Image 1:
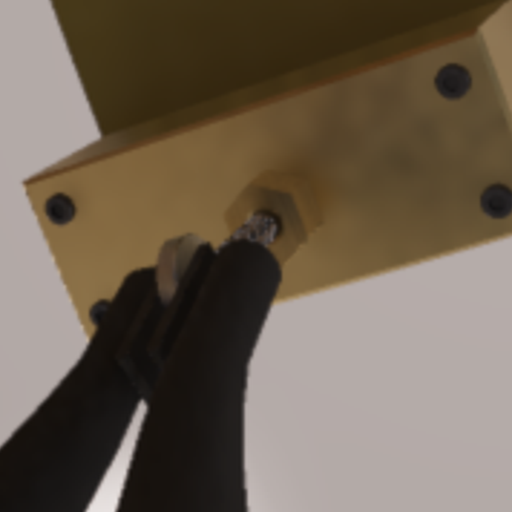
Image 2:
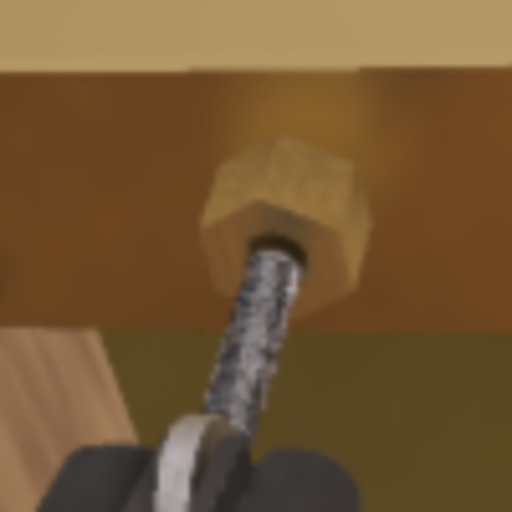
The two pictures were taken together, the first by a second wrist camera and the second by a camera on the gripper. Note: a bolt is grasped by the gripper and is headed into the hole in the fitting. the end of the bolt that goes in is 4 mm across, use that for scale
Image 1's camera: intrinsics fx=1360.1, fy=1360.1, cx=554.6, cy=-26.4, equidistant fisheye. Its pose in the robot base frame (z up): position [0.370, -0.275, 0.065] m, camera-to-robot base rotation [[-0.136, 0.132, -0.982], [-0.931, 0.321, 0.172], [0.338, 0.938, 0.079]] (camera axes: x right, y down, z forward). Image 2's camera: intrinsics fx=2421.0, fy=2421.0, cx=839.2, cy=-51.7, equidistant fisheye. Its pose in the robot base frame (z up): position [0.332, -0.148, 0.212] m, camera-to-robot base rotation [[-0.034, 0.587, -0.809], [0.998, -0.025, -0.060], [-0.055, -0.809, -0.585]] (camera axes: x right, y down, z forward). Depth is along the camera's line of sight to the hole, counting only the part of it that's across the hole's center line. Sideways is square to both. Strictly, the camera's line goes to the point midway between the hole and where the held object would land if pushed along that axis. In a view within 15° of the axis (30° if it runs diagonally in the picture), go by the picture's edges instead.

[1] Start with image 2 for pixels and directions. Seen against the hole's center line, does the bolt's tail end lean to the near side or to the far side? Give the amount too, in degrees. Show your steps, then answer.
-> Tip at (273, 269)
10 mm back along its center line: (243, 369)
If it were straight, that would be at (243, 369)
The difference has a component of 0.0 px to the near side
At about 9.6 px/mm, that's 0.0 / 9.6 = 0.0 mm
Its tail end leans asin(0.0 / 10) = 0° that way
Answer: 0 degrees
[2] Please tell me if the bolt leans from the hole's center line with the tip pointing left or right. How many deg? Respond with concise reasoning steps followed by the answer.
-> Tip at (273, 269)
10 mm back along its center line: (243, 369)
If it were straight, that would be at (243, 369)
The difference has a component of 0.0 px left
At about 14.52 px/mm, that's 0.0 / 14.52 = 0.0 mm
Its tail end leans asin(0.0 / 10) = 0° that way
Answer: 0 degrees
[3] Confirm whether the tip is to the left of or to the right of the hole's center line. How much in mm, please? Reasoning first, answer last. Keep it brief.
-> Tip at (273, 269), hole at (276, 261)
Gap along the axis ≈ 0.9 mm
Pushed straight in, it lands at (276, 261)
Its miss has a component of 0.0 px left
Scale that way ≈ 13.86 px/mm
Offset = 0.0 / 13.86 = 0.0 mm
Answer: 0.0 mm
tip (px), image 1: (262, 227)
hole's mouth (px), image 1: (265, 225)
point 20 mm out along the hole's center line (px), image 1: (208, 276)
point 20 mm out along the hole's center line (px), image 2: (215, 467)
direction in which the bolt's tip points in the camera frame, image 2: [0.03, -0.59, 0.81]
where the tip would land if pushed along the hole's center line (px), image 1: (265, 225)
